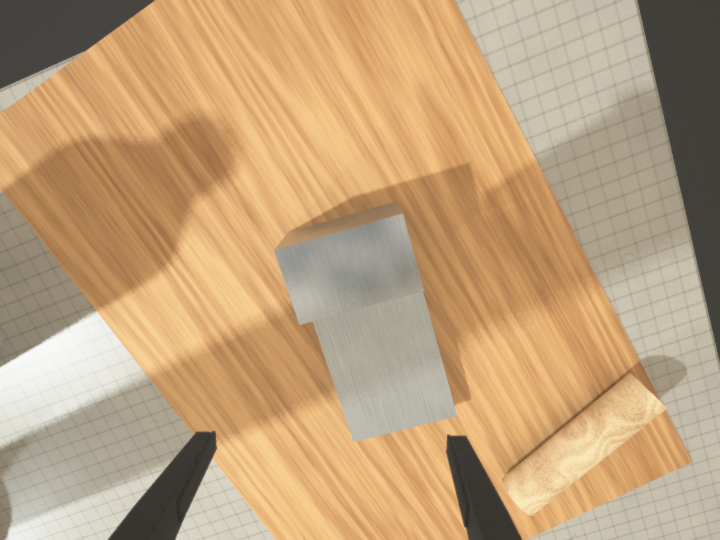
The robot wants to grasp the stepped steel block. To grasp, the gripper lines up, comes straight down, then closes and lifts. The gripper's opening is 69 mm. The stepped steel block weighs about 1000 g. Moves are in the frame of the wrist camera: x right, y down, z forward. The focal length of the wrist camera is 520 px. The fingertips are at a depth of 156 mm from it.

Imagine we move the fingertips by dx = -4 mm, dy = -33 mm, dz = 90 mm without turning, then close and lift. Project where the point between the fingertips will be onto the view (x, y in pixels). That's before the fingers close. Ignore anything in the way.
[333, 308]

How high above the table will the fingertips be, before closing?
26 mm

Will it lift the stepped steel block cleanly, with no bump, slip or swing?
No.

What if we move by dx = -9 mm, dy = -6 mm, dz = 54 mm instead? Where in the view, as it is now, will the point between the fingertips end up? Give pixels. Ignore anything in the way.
[315, 382]

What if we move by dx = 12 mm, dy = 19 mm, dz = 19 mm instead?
[370, 479]

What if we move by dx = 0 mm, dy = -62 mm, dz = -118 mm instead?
[242, 126]

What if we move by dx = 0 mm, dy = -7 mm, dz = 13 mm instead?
[333, 406]

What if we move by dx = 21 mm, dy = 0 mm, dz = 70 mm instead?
[388, 388]

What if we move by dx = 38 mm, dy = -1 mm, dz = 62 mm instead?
[429, 389]

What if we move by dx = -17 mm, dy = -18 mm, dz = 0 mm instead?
[274, 381]
